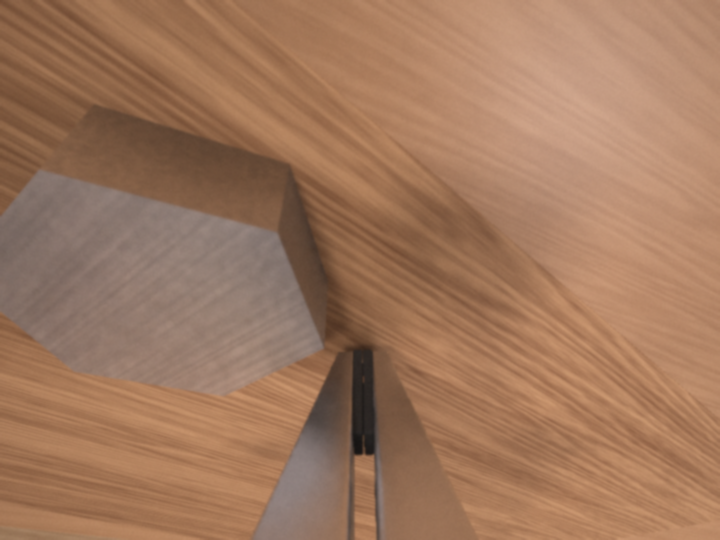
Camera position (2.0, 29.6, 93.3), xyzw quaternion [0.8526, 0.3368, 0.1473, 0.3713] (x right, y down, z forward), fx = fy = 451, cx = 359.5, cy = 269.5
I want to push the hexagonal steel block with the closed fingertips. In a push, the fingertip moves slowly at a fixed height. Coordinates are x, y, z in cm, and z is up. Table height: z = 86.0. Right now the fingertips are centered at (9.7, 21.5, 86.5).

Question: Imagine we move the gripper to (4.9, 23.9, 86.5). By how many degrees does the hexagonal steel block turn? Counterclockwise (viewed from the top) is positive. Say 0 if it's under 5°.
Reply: 41
